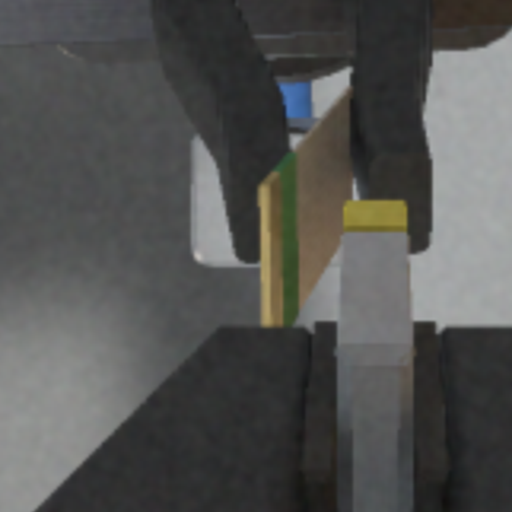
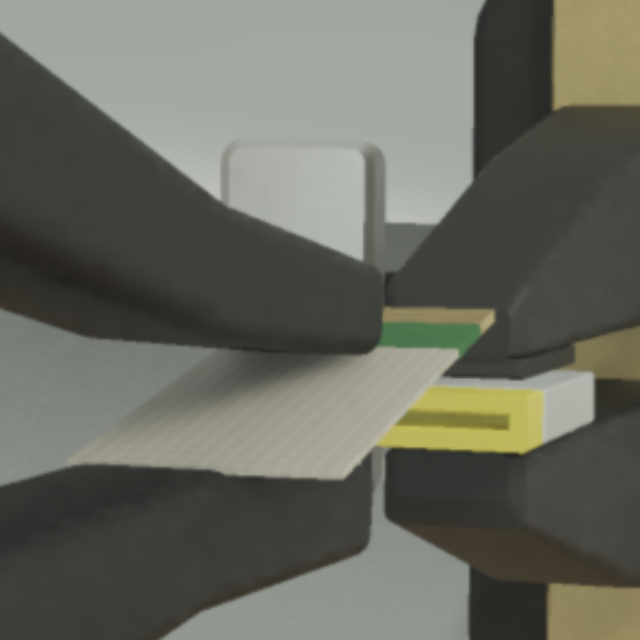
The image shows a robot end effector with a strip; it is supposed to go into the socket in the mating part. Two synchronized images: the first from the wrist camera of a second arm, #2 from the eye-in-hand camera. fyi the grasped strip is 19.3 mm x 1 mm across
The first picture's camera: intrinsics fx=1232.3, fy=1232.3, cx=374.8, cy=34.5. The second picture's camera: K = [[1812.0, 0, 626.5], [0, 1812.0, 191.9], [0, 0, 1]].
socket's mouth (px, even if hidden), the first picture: [375, 323]
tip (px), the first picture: [265, 274]
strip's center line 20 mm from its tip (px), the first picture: [318, 201]
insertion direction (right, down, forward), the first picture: [0.00, 0.29, -0.96]
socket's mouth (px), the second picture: [407, 419]
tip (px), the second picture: [383, 312]
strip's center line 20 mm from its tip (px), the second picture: [292, 391]
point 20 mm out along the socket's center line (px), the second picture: [319, 448]
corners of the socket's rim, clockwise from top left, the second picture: [309, 407], [507, 416], [507, 430], [309, 422]
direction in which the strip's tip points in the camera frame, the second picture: [0.21, -0.23, 0.95]
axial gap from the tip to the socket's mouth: 17.6 mm
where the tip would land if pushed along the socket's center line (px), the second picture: [454, 300]
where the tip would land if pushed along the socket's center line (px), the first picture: [249, 369]

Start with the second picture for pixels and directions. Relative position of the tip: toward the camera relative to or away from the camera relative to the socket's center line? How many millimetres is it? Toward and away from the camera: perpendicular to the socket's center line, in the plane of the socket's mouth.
7.4 mm toward

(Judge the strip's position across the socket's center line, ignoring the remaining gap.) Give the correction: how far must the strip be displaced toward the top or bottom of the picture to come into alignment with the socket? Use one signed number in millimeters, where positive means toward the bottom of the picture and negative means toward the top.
+9.6 mm

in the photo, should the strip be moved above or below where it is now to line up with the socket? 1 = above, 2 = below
2

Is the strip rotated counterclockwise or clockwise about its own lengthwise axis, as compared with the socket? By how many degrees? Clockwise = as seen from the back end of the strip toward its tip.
0.0 degrees

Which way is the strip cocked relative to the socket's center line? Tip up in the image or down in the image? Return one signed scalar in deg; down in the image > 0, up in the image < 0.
-13.1
